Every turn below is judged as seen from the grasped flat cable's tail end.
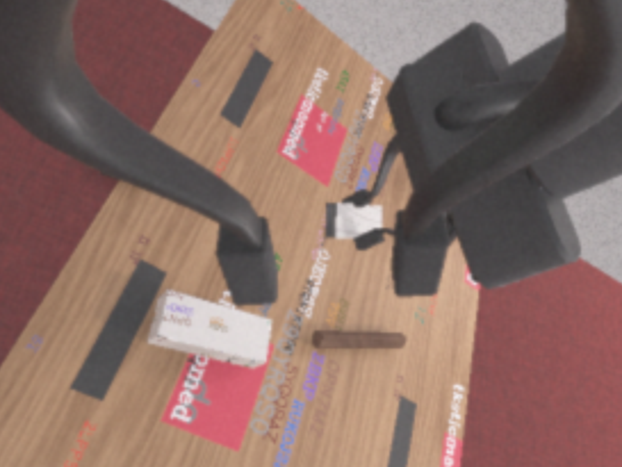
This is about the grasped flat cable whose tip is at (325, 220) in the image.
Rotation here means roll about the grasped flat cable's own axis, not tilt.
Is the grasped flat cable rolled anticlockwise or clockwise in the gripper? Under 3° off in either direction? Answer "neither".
anticlockwise

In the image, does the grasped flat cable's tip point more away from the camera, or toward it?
toward
